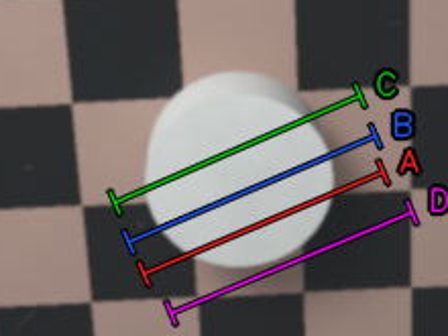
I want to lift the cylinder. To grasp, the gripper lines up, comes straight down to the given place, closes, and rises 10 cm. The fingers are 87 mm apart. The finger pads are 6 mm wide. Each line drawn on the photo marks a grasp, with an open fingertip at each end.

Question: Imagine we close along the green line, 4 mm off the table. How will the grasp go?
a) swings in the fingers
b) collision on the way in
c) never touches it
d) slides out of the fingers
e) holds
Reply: e
